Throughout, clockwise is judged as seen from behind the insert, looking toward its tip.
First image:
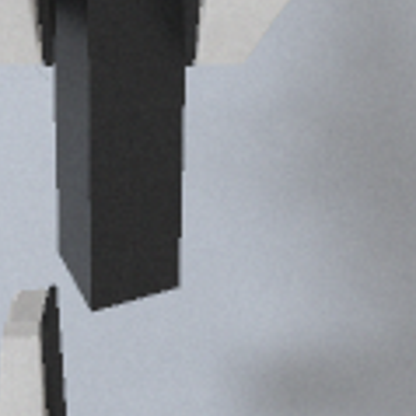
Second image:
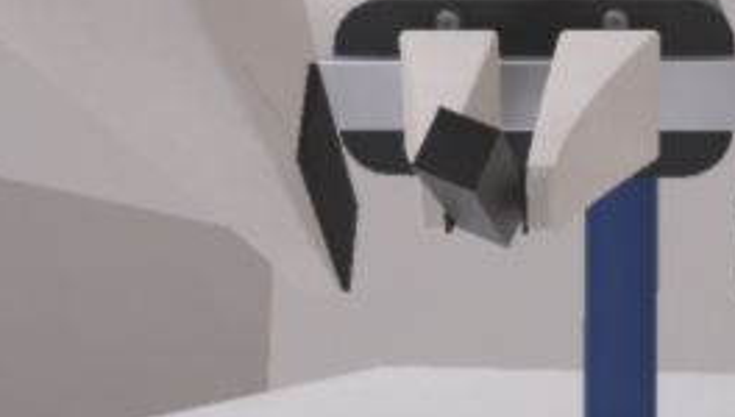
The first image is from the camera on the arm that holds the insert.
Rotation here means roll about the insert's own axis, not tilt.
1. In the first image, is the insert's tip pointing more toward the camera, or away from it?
Away

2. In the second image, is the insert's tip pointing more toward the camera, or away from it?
Toward

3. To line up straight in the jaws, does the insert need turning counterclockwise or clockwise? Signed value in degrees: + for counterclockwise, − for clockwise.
-22.0
